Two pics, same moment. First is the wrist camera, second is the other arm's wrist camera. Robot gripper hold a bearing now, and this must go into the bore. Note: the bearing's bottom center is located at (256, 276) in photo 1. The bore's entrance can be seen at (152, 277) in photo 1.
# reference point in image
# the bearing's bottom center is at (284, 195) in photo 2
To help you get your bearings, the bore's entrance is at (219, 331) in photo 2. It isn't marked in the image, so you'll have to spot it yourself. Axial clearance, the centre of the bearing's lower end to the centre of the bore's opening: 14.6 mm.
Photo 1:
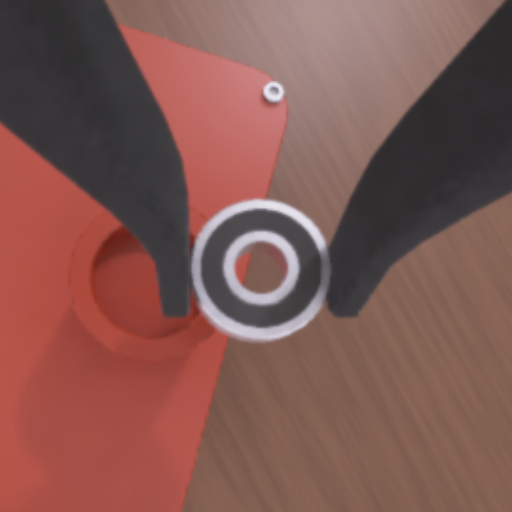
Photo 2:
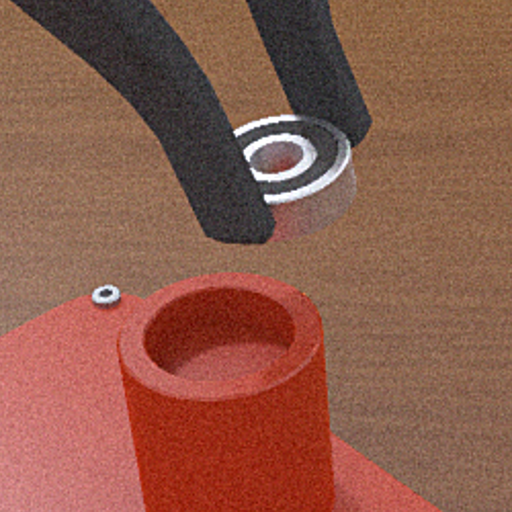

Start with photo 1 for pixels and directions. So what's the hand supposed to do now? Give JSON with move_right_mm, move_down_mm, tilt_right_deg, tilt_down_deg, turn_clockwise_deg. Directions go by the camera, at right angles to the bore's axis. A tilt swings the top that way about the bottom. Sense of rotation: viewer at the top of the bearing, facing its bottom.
{"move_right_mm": -15.9, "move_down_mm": -1.8, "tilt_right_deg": 6, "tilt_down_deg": 2, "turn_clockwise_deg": 0}
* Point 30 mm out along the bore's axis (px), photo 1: (158, 242)
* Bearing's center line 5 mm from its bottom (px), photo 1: (259, 269)
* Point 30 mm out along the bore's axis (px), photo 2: (197, 153)
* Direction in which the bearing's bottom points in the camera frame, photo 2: [0.19, 0.72, 0.67]
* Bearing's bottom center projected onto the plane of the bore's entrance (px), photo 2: (291, 277)
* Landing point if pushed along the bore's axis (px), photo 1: (239, 288)
